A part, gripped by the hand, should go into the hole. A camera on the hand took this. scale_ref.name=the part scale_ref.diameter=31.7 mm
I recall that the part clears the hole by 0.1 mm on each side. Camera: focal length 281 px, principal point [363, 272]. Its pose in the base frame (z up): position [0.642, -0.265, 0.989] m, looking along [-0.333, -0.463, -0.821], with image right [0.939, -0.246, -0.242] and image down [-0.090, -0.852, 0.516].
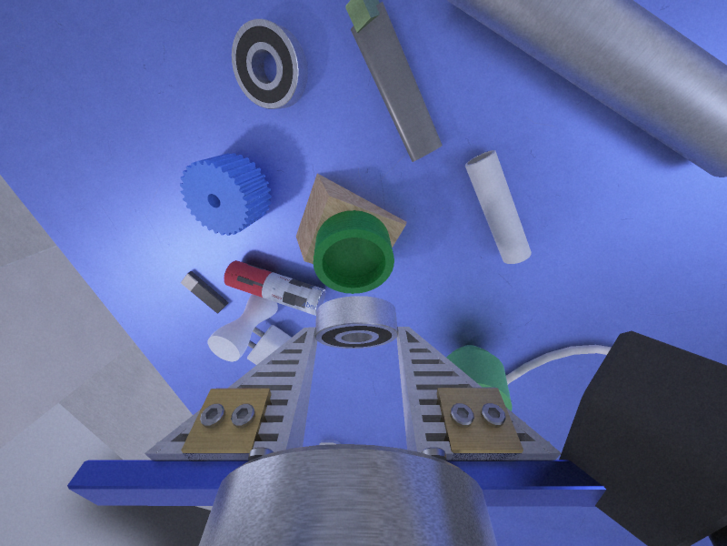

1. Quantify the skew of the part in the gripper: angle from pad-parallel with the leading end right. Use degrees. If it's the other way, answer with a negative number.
-2
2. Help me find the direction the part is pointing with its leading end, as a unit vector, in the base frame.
[-0.13, 0.52, -0.85]
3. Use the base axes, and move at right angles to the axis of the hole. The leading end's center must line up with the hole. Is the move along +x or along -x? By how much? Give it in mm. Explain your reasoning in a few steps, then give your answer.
Move right ≈ 0.1 mm, along [0.93, -0.22, -0.29]
Move to the far side ≈ 2.5 mm, along [-0.27, -0.95, -0.14]
x: 0.1 × 0.93 + 2.5 × -0.27 = -0.6 mm
Answer: 0.6 mm -x
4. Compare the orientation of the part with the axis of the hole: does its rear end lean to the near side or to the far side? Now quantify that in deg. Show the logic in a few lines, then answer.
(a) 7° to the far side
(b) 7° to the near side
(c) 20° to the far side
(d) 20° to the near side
If it were straight, the part would be seen about 48° from end-on
It's seen about 68° from end-on
Its rear end leans 68 - 48 = 20° to the far side, so its leading end points to the near side
Answer: c
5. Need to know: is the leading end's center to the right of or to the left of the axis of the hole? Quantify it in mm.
0.1 mm left
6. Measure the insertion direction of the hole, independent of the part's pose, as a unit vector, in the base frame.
[-0.25, 0.20, -0.95]
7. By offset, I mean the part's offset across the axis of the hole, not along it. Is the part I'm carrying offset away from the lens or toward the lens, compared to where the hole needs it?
It's offset toward the lens.
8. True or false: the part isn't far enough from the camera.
True
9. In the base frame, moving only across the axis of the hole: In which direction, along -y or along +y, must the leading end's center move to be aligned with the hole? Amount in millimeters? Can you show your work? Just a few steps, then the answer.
Move right ≈ 0.1 mm, along [0.93, -0.22, -0.29]
Move to the far side ≈ 2.5 mm, along [-0.27, -0.95, -0.14]
y: 0.1 × -0.22 + 2.5 × -0.95 = -2.4 mm
Answer: 2.4 mm -y
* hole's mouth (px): [354, 264]
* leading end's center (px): [356, 313]
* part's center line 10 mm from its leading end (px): [356, 337]
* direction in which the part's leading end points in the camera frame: [-0.04, -0.87, 0.50]
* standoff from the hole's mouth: 34.6 mm
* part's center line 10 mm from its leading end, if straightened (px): [357, 333]
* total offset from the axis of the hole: 2.5 mm
